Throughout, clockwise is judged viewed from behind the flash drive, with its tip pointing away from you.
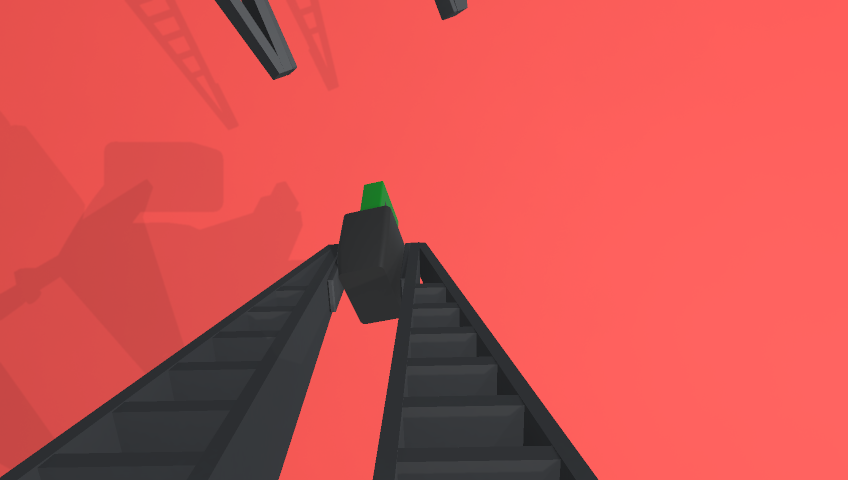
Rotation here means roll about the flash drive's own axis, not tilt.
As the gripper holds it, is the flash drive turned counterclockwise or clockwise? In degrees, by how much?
13 degrees counterclockwise
